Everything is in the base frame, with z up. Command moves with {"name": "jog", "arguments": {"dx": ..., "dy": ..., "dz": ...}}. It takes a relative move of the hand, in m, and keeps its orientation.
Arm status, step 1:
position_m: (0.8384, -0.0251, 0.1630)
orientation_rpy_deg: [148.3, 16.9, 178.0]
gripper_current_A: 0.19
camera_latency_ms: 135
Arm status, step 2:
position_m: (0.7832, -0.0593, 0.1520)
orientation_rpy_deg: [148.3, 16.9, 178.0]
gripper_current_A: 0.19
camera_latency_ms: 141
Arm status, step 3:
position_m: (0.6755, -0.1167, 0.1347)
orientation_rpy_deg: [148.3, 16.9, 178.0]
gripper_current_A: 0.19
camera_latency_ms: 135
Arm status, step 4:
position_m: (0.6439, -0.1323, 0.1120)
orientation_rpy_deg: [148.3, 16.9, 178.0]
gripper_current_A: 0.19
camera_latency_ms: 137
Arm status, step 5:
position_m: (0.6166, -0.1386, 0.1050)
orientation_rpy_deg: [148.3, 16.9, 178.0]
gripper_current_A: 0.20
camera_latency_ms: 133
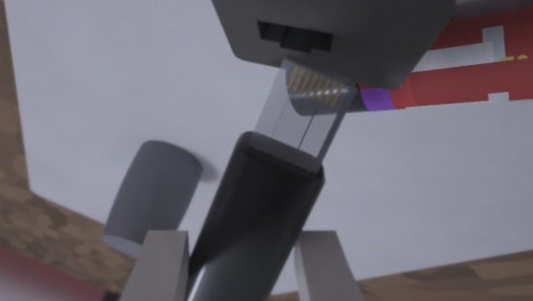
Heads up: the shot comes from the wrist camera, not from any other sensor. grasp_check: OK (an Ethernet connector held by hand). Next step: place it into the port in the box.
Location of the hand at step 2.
(0.7832, -0.0593, 0.1520)
